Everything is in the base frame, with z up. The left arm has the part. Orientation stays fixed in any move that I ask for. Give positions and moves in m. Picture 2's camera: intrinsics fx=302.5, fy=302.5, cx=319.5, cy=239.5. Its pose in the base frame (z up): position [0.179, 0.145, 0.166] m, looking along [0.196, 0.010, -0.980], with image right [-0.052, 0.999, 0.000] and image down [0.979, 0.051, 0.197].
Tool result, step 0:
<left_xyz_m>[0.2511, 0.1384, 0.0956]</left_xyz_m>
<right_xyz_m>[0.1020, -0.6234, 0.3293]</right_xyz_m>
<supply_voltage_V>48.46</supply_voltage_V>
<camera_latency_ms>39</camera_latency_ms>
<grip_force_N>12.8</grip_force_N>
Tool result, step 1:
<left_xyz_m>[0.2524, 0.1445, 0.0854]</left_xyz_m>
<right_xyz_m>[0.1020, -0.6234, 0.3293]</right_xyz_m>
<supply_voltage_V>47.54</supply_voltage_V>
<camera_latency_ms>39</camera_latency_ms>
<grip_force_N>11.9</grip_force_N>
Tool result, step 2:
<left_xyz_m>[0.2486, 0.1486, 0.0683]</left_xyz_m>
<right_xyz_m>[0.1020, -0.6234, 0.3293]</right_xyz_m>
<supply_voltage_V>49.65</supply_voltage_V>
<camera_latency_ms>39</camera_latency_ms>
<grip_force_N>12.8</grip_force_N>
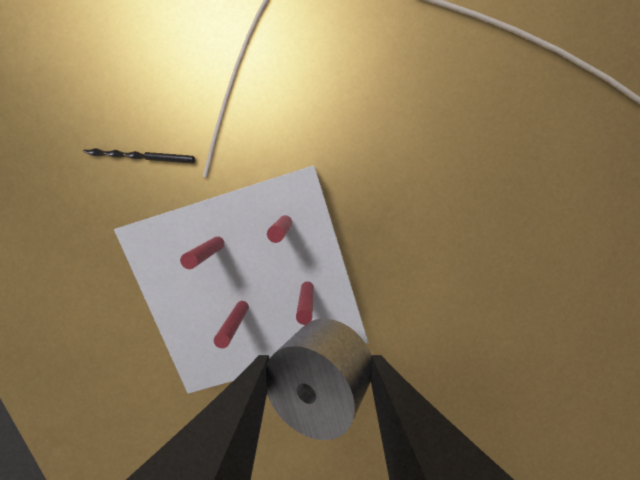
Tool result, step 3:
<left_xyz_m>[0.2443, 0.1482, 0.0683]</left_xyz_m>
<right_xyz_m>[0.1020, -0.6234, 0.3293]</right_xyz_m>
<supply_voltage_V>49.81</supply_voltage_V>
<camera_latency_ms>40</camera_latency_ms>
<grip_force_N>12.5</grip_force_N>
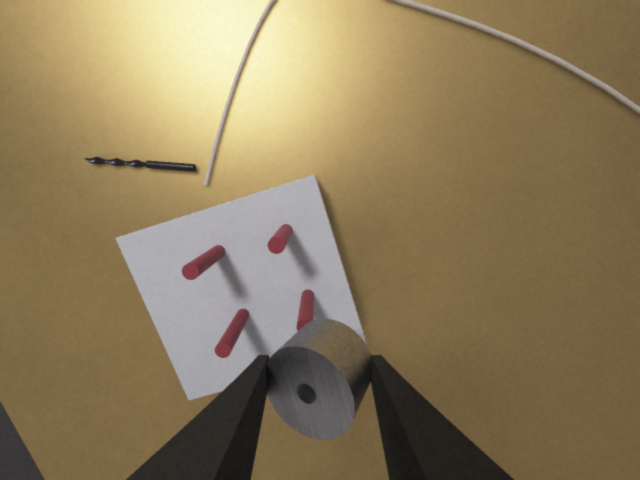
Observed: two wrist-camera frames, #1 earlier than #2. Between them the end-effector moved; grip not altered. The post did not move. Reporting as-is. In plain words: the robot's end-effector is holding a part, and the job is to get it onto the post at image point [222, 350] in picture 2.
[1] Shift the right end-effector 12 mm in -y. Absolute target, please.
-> [0.1020, -0.6354, 0.3293]

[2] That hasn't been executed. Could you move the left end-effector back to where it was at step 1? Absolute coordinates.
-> [0.2524, 0.1445, 0.0854]

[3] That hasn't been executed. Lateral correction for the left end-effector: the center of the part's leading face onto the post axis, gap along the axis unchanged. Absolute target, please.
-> [0.2484, 0.1045, 0.0683]
